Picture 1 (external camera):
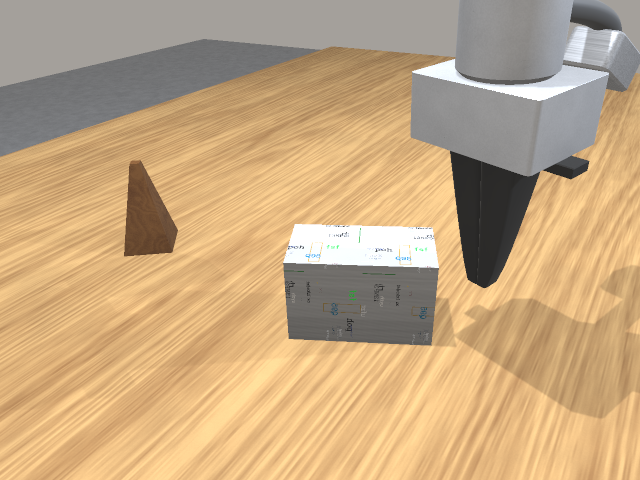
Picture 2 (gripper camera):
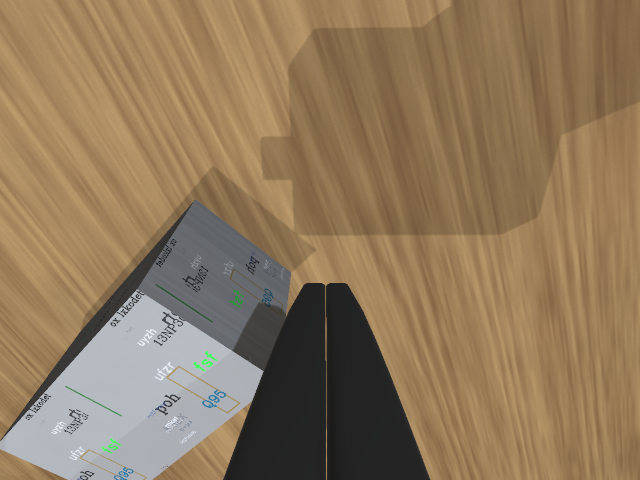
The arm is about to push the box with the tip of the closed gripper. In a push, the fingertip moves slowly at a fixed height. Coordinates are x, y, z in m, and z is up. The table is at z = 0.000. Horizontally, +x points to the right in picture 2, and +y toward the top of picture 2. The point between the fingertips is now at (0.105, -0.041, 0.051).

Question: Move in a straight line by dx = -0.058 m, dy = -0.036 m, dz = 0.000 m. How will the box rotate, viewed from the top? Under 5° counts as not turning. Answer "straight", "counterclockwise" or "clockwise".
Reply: straight

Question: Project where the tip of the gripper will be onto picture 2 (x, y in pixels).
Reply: (167, 374)

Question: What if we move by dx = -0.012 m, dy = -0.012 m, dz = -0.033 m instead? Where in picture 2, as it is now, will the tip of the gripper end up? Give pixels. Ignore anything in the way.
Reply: (296, 270)

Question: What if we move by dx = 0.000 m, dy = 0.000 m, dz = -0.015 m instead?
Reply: (325, 271)

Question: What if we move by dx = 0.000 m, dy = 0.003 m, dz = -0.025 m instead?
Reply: (325, 248)

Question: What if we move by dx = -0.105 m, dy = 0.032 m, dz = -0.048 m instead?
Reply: (55, 154)

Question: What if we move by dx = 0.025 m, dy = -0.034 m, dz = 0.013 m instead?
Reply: (400, 402)

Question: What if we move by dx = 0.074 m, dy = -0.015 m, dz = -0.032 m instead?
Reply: (506, 278)

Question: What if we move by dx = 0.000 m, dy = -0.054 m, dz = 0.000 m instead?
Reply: (324, 408)

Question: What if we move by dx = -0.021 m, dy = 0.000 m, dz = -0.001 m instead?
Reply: (262, 293)
